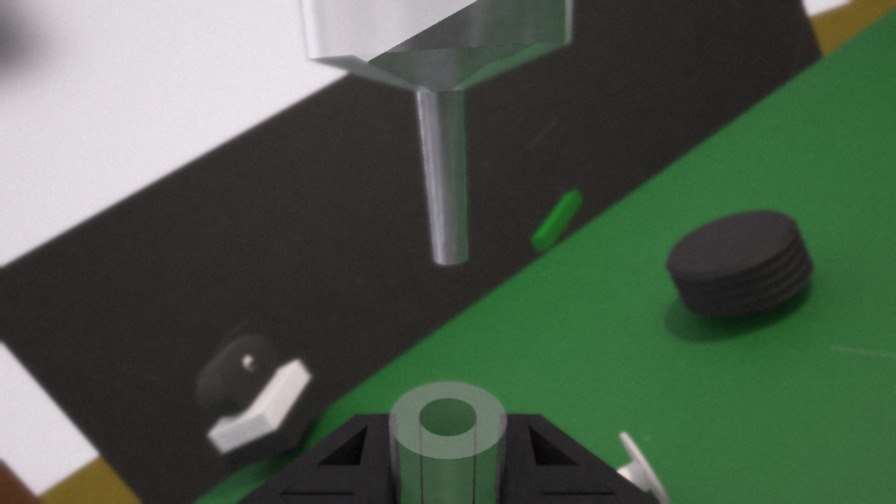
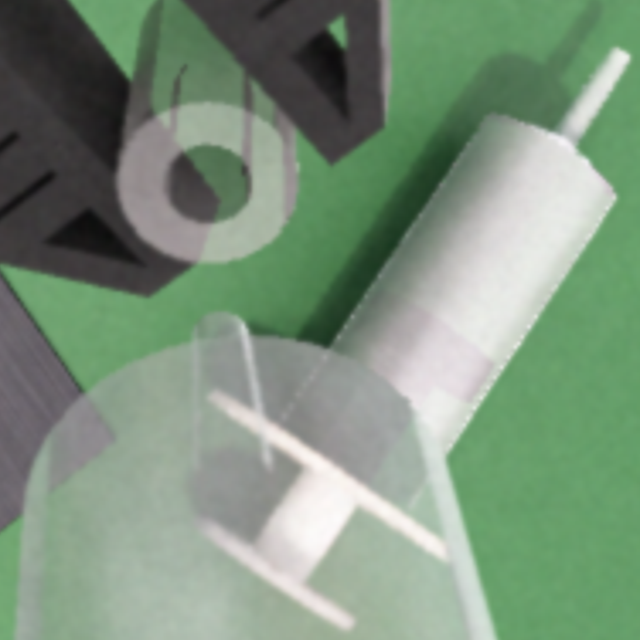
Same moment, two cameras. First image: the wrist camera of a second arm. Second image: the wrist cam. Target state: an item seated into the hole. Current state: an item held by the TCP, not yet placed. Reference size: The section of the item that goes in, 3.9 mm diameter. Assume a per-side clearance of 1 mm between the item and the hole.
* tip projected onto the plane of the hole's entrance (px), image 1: (450, 403)
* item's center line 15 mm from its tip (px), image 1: (440, 90)
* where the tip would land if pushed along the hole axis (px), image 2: (224, 207)
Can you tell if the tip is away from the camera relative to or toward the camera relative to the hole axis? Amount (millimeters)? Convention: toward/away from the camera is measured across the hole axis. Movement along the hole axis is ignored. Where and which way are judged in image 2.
1.6 mm away
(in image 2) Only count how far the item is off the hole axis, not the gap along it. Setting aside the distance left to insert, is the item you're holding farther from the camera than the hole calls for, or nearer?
Farther
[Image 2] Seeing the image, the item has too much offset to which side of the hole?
The right
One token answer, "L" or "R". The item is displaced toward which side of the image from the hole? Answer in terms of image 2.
R
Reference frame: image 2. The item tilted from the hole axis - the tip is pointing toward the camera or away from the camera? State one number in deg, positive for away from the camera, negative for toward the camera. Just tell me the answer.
1
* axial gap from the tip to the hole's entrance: 16.3 mm
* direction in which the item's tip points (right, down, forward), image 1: [0.06, 0.94, 0.34]
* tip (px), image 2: (219, 334)
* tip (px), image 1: (450, 258)
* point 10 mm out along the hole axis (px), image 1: (447, 329)
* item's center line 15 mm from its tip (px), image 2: (235, 483)
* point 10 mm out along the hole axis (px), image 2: (204, 257)
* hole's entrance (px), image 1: (447, 416)
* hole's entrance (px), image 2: (207, 184)
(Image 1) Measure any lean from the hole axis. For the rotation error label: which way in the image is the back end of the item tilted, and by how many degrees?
Left, 3°
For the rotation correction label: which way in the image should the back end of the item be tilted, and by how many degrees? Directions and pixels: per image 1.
Right, 3°
